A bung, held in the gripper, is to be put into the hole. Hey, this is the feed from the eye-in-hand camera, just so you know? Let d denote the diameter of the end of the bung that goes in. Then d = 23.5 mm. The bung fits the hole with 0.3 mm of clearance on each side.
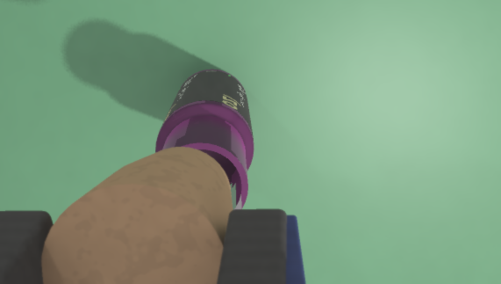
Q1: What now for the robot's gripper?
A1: Tilt the bung's rear end 8° right, pivoting on its leading end. Move the bung 3.8 mm right and 17.7 mm farther from the camera. Then guide it straight in.

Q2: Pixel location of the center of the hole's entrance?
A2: (199, 189)

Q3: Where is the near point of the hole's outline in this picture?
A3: (206, 149)

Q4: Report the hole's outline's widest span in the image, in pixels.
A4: 85 px

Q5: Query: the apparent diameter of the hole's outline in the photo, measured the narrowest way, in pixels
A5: 77 px

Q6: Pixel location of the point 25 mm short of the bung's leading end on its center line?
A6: (136, 269)

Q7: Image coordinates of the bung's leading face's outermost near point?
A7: (190, 147)

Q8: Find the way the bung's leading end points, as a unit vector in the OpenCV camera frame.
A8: [-0.02, -0.14, 0.99]

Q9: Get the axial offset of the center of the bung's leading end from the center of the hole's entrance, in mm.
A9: 40.1 mm

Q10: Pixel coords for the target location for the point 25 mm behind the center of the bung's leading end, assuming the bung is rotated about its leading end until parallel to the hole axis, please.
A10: (162, 277)

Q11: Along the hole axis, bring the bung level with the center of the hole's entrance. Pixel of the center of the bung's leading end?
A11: (196, 128)

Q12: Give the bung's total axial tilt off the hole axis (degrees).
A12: 8°
